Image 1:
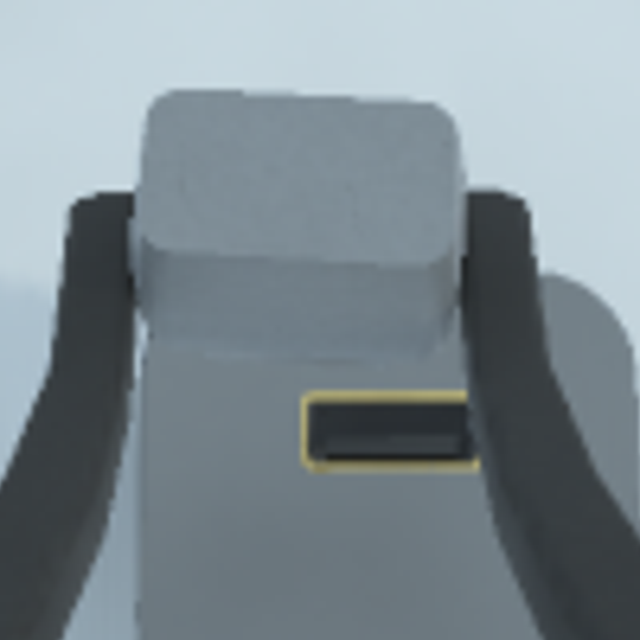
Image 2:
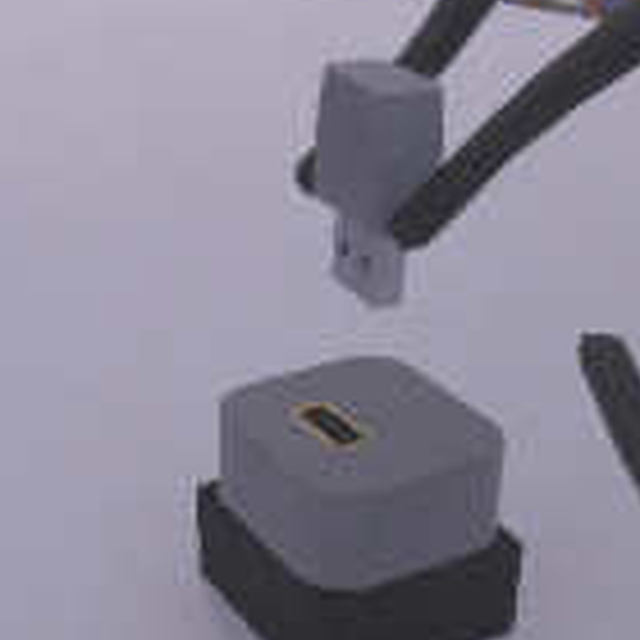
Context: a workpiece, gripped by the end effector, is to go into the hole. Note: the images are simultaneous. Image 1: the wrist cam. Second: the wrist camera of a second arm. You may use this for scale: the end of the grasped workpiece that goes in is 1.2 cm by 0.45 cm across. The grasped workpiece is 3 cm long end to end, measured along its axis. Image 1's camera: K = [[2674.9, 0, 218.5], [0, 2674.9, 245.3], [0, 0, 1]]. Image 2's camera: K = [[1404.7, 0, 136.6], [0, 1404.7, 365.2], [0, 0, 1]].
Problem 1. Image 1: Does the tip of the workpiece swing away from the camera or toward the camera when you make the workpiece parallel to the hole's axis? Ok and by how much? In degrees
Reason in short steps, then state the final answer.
If it were straight, the workpiece would be seen about 18° from end-on
It's seen about 16° from end-on
Its rear end leans 18 - 16 = 2° toward the camera, so its tip points away from the camera
Answer: 2° toward
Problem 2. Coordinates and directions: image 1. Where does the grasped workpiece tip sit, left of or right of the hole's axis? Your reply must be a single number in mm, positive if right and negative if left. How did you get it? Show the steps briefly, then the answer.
Tip at (299, 332), hole at (393, 430)
Gap along the axis ≈ 24.6 mm
Pushed straight in, it lands at (299, 435)
Its miss has a component of 93.0 px left
Scale that way ≈ 13.7 px/mm
Offset = 93.0 / 13.7 = 6.8 mm
Answer: -6.8
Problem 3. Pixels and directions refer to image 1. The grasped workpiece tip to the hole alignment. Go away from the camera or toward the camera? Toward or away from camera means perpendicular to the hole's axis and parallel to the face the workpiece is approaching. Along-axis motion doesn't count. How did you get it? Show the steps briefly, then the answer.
Image 1: tip at (299, 332), hole at (393, 430)
Image 2: tip at (366, 291), hole at (331, 425)
Let g be the gap along the axis, d the offset away from image 1's camera, and s the offset to the right in image 1
s ≈ -6.8 mm
In image 1 it looks 5.6 mm out along the axis: 0.27 g + 0.96 d + 0.06 s = 5.6
In image 2 it looks 18.7 mm out along the axis: 0.87 g - 0.25 d + 0.43 s = 18.7
Solving: g = 24.7 mm, d = -0.7 mm
Answer: away
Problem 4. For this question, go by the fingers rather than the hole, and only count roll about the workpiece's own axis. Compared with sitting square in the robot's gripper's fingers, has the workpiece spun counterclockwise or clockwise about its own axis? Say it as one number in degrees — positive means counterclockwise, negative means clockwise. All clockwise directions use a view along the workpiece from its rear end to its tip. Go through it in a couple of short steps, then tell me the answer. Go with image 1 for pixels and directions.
Across its tip, its midline runs from (206, 326) to (392, 338)
Square in the fingers, that would run from (206, 333) to (392, 331)
So it's rolled about 4° clockwise
Answer: -4
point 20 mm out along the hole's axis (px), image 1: (402, 348)
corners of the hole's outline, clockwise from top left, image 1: (308, 399), (476, 398), (478, 462), (308, 463)
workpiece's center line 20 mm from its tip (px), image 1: (298, 235)
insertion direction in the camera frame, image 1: [0.03, 0.34, 0.94]
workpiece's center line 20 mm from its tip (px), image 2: (376, 152)
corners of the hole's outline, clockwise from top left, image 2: (295, 411), (322, 404), (368, 439), (340, 447)
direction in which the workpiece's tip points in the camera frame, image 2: [0.00, 0.90, 0.44]
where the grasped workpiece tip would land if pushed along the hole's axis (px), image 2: (358, 444)
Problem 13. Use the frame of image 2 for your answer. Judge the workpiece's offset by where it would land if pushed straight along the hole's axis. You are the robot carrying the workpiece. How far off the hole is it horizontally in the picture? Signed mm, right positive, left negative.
+4.2 mm
